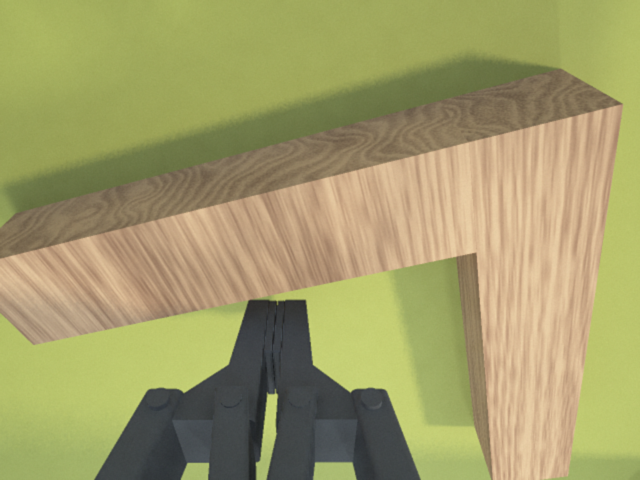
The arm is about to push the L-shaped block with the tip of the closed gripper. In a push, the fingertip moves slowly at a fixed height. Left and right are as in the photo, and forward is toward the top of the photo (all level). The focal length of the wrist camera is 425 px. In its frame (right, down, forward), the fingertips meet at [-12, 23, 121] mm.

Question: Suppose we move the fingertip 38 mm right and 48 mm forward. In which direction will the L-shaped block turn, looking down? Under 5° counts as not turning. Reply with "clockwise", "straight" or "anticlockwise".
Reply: clockwise
